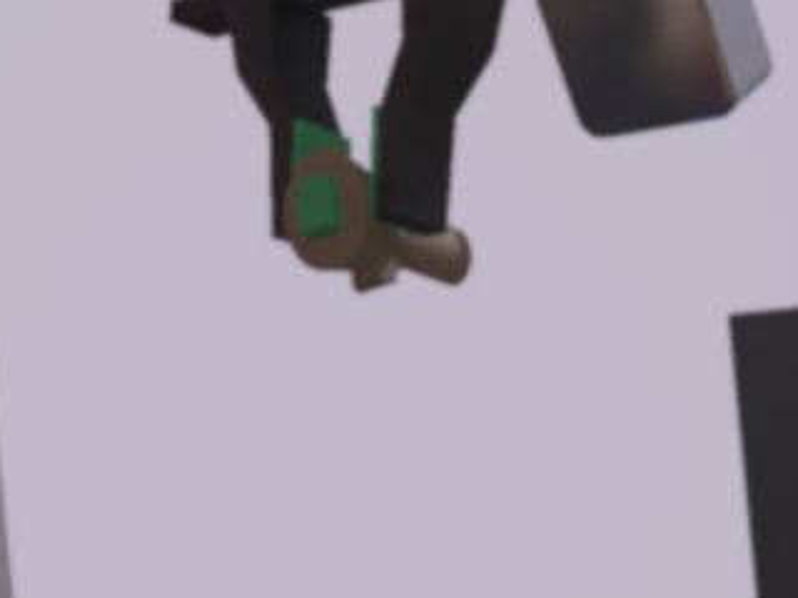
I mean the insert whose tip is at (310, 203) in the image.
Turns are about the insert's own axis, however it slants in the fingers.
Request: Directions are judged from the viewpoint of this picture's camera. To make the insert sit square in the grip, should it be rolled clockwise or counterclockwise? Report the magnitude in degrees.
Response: clockwise, 10°
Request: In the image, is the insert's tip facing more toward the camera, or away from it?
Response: toward
